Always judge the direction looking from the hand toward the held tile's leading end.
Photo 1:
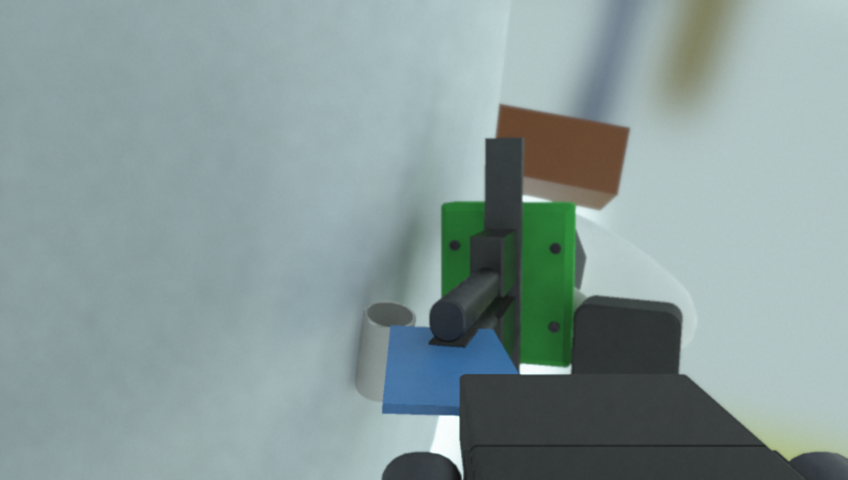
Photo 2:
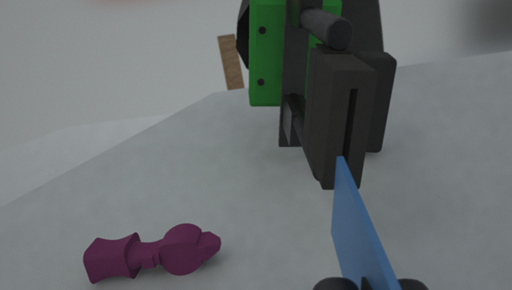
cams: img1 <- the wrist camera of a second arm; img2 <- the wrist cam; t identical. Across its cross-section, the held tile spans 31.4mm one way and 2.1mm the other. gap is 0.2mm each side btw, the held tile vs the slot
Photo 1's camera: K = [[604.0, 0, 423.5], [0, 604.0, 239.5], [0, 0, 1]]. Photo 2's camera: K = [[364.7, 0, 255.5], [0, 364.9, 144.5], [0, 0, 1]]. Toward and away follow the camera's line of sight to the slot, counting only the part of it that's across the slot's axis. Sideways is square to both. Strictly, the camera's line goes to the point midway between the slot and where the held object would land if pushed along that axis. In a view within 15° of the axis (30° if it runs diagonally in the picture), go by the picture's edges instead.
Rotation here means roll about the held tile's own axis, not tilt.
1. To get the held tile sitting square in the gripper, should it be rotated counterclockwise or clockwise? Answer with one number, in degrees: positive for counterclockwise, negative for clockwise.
-3

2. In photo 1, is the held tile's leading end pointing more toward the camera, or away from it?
Toward

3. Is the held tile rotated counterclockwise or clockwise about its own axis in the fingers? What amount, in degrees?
Counterclockwise, 3 degrees
